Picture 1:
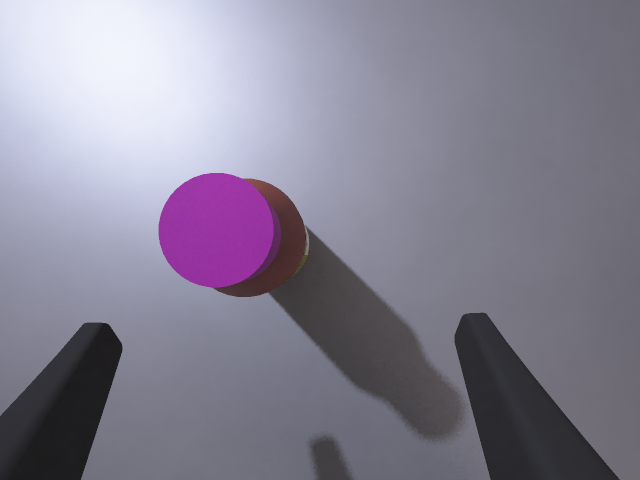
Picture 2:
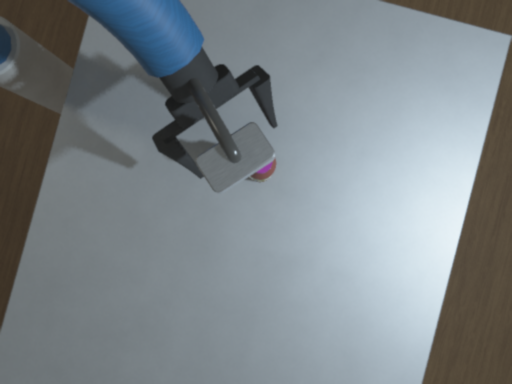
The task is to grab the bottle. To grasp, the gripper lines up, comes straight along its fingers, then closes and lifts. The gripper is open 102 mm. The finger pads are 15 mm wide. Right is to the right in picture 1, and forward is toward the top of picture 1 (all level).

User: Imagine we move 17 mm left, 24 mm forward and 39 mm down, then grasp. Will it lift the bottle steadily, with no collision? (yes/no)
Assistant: yes

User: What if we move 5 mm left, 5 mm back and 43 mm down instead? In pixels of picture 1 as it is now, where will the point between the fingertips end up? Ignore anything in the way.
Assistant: [282, 323]

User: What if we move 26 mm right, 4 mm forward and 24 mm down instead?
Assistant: [364, 305]
